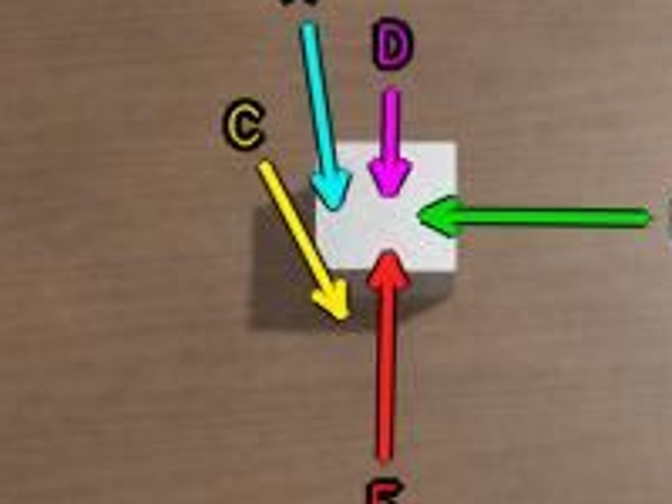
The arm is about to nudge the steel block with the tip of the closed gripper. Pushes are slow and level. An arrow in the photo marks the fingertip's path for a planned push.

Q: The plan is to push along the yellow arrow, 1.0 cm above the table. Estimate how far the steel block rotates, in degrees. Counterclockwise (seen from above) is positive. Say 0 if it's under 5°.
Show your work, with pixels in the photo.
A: The push goes from [264, 166] to [341, 313].
In the photo, it goes mostly down.
The center of mass is at [387, 222]. Projected to the push's height, it's at [388, 228].
The push's line passes left of the center of mass.
Pushing down, left of the center of mass, turns it counterclockwise.
Answer: 24
